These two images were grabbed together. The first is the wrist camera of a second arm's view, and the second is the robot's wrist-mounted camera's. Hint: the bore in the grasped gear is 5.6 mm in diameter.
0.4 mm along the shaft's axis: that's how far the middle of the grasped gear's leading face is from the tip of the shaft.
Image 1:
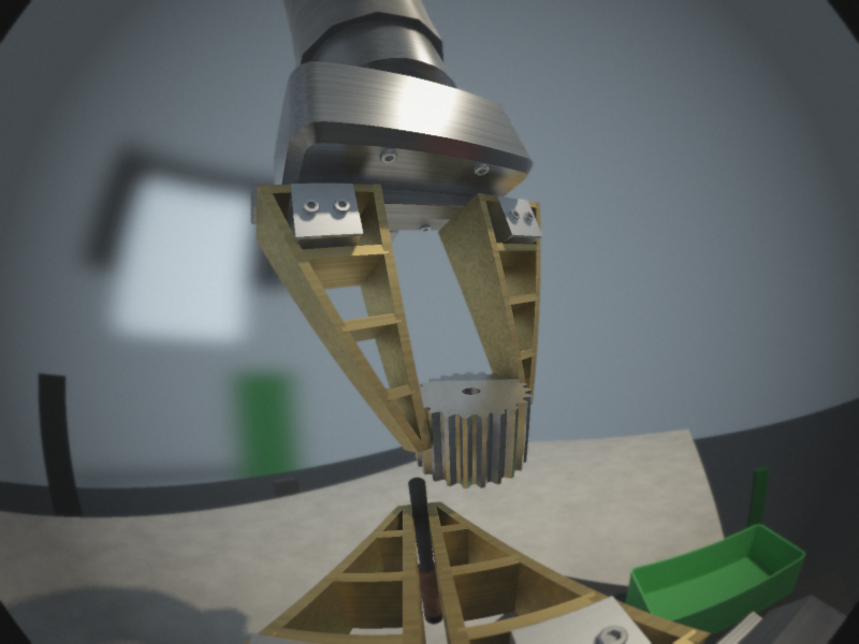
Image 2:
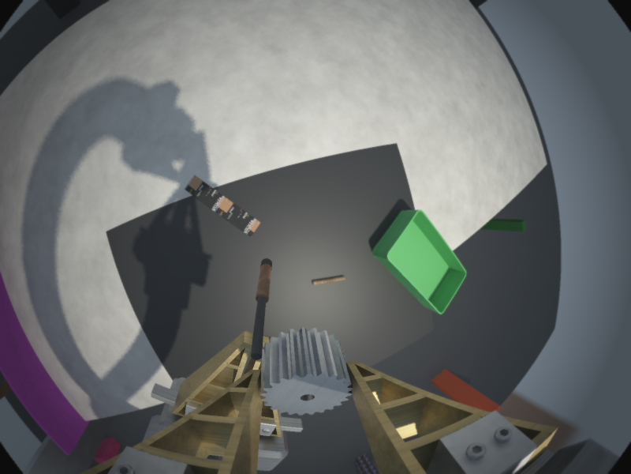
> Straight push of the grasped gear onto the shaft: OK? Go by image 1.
Not yet. Move the grasped gear 17.3 mm to the left and 12.1 mm toward the viewer. Then guide it straight on.
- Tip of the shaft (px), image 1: [416, 481]
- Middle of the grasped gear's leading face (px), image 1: [471, 454]
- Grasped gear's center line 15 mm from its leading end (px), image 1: [471, 413]
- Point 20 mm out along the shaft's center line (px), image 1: [410, 422]
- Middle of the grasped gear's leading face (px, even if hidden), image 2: [302, 354]
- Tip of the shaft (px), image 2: [256, 357]
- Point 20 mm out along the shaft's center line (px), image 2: [253, 394]
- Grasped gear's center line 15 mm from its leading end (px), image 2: [305, 381]
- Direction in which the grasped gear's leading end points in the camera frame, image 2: [-0.13, -0.39, 0.91]
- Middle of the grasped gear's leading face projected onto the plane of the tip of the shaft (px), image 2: [302, 353]
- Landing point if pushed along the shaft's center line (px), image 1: [471, 455]
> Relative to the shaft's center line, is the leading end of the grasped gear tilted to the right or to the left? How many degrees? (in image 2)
1 deg left
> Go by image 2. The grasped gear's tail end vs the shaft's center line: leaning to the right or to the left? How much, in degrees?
1 deg right
